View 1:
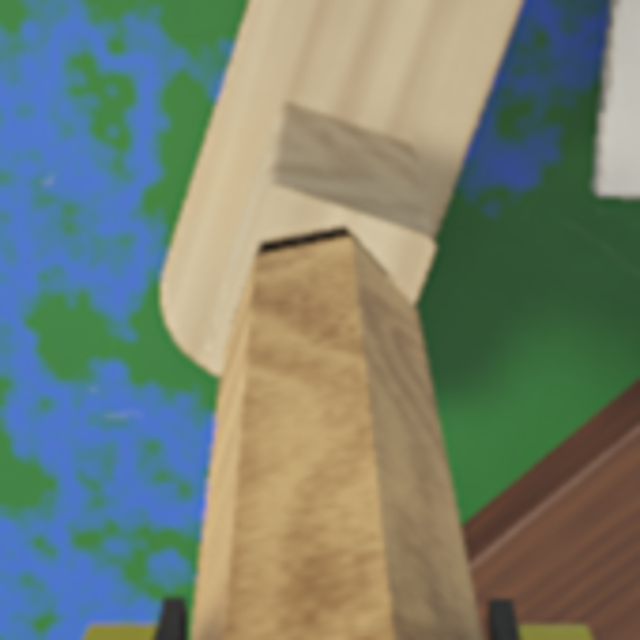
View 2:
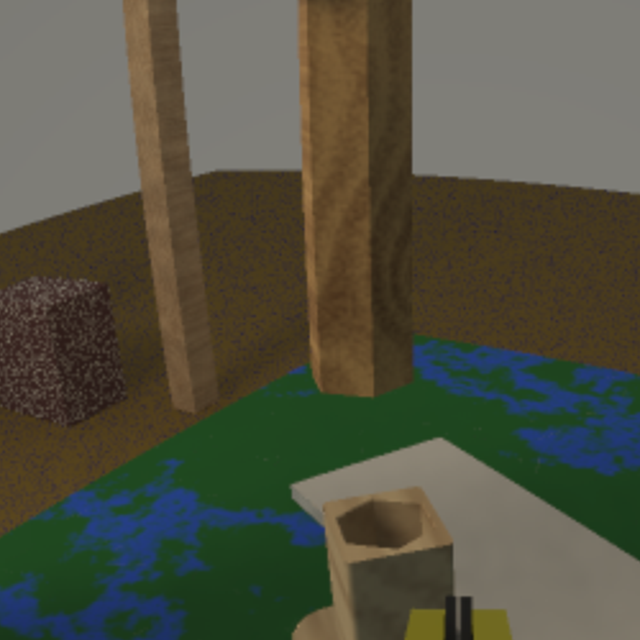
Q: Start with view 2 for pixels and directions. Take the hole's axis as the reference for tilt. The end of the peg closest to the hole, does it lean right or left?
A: It leans left.

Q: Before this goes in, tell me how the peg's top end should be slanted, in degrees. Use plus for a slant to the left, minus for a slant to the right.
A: +2°

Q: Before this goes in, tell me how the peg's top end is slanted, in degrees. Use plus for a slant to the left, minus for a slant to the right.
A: -2°

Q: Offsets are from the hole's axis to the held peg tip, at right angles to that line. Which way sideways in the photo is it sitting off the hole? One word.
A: left

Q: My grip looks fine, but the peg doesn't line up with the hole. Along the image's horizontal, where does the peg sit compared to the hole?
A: To the left of it.

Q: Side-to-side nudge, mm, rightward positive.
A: 2.3 mm

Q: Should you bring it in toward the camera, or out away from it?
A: In toward the camera

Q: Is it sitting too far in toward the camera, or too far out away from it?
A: Too far out away from it

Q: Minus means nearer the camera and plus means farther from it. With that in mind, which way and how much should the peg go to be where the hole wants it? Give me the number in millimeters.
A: -4.9 mm
